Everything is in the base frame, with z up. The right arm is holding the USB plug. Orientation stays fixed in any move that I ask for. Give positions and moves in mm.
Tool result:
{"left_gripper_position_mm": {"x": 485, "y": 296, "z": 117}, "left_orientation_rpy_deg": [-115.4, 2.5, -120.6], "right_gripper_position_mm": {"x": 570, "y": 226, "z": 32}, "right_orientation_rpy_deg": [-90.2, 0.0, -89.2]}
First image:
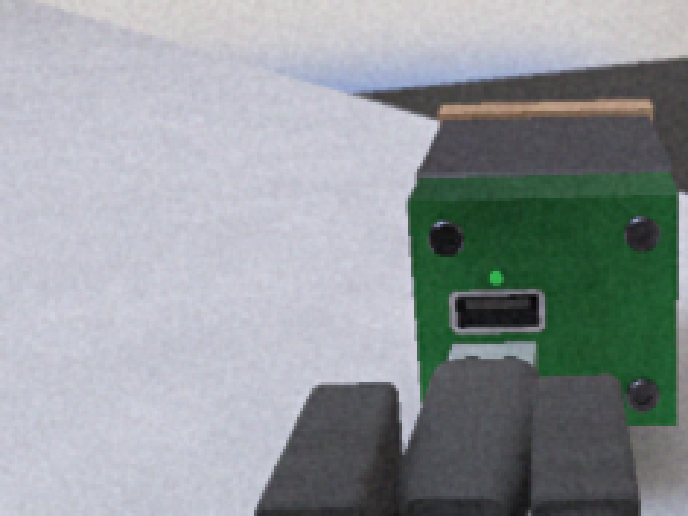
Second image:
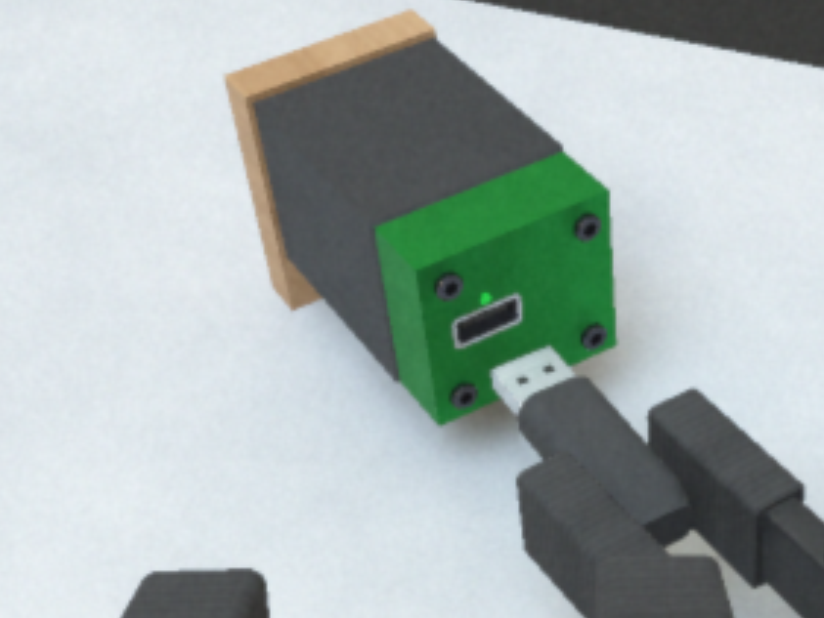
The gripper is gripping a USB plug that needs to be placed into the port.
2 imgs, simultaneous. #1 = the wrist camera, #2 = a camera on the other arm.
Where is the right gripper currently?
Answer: {"x": 570, "y": 226, "z": 32}

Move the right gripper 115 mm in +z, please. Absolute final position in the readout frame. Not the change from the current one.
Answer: {"x": 570, "y": 226, "z": 147}
